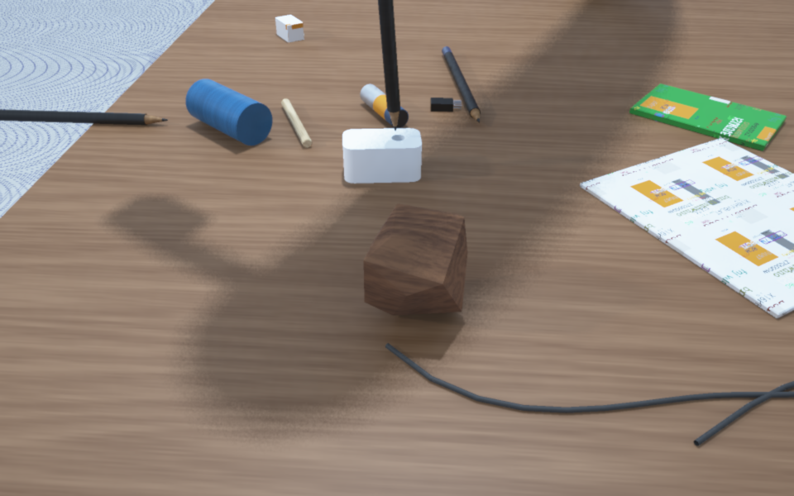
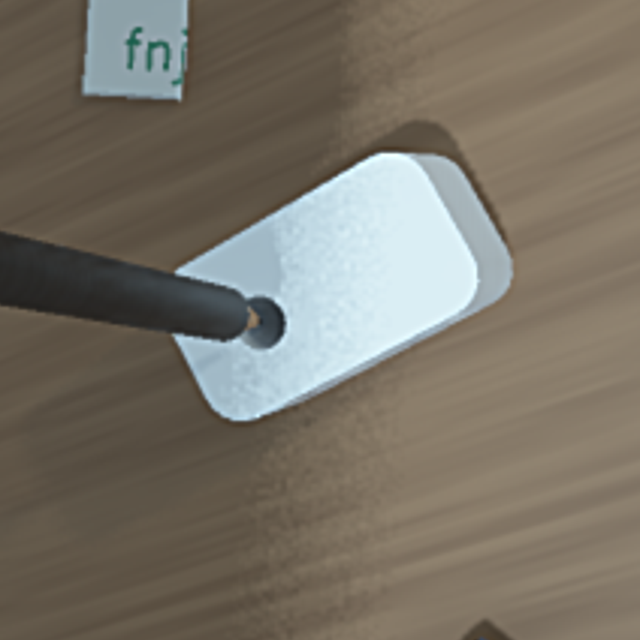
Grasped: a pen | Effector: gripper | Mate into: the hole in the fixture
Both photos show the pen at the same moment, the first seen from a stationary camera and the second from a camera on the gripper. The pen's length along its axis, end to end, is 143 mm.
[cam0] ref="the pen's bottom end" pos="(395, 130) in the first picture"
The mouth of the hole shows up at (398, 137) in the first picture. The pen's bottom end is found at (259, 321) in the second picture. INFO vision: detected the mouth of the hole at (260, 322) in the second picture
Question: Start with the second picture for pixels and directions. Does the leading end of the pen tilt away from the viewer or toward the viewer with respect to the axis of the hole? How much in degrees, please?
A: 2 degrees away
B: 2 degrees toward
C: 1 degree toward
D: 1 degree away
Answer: A
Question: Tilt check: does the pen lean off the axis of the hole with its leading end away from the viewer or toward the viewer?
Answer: Away
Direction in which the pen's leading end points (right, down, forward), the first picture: [0.06, 0.73, 0.69]
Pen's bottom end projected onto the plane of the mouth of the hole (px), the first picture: (395, 137)
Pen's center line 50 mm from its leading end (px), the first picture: (389, 54)
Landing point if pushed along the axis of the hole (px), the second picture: (269, 319)
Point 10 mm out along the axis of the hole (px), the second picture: (236, 327)
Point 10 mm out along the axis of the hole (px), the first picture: (398, 122)
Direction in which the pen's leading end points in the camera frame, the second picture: [0.47, 0.14, 0.87]
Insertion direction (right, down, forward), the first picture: [-0.01, 0.81, 0.59]
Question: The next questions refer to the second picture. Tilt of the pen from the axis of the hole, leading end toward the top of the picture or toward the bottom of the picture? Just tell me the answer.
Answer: Down
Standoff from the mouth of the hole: 5 mm
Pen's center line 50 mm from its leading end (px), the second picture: (124, 293)
